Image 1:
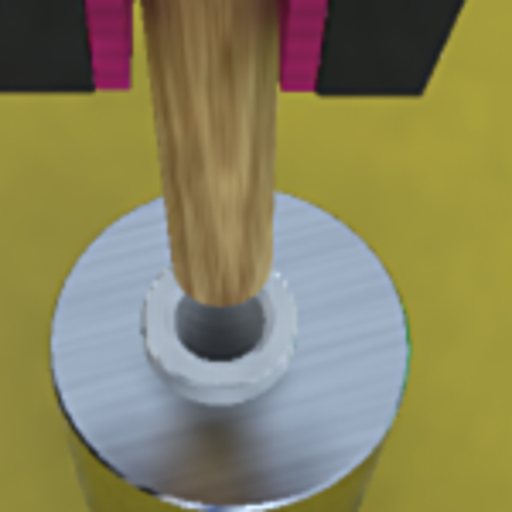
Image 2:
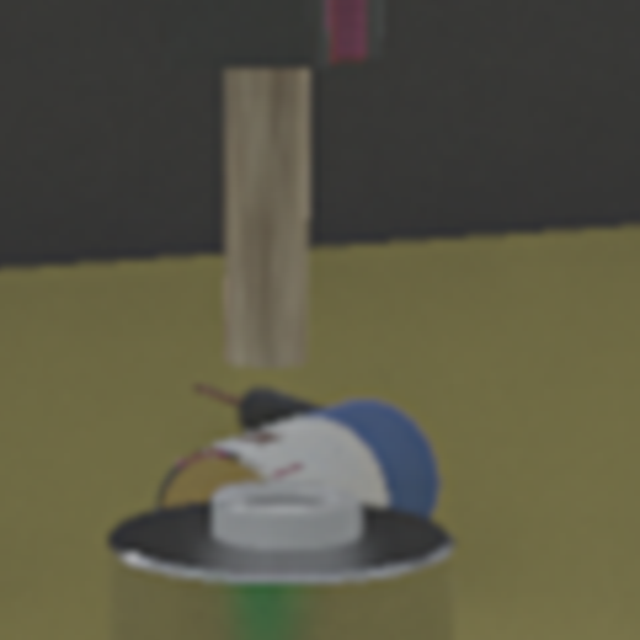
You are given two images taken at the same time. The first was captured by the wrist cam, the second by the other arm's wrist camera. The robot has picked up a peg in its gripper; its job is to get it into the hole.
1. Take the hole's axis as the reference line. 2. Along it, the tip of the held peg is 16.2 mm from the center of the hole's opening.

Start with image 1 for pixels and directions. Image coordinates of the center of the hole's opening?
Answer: (219, 316)

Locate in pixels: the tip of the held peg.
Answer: (221, 261)

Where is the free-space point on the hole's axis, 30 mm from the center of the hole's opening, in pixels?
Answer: (225, 160)

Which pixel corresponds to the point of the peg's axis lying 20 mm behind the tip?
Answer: (216, 140)

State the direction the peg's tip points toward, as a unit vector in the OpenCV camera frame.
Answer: [0.03, 0.34, 0.94]

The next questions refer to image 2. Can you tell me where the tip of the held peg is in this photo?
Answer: (266, 361)

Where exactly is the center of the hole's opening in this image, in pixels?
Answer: (285, 495)

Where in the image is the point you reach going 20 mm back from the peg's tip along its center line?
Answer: (266, 196)

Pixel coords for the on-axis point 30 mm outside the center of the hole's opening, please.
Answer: (283, 248)

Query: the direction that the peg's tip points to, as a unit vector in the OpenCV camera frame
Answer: [0.00, 1.00, 0.00]

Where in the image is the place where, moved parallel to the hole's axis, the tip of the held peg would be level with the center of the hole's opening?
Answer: (267, 494)

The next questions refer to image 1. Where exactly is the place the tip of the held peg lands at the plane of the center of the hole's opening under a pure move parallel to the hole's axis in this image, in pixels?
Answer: (219, 335)

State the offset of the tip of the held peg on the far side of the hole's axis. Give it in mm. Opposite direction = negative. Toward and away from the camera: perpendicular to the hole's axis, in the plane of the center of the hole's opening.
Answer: -2.3

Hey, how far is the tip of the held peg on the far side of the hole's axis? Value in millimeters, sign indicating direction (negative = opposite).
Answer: -2.3

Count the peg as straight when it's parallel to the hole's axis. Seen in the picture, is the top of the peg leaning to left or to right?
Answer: left

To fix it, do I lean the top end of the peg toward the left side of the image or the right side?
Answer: Right side

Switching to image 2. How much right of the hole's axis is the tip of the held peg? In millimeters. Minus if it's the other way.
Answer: -2.2

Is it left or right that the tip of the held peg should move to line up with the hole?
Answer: right

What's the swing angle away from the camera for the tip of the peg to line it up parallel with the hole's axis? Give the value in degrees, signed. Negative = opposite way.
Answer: 2
